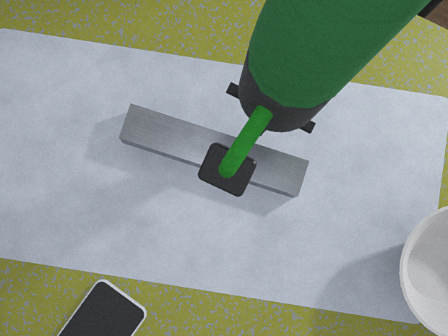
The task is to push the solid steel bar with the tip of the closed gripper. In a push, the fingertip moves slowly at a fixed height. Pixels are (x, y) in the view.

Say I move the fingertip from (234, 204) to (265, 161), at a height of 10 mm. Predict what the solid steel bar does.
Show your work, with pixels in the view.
In the view, it goes mostly up.
The center of mass is at (213, 151).
The push's line passes right of the center of mass.
Pushing up, right of the center of mass, turns it counterclockwise.
Answer: It slides, and turns counterclockwise by about 15° (seen from above).
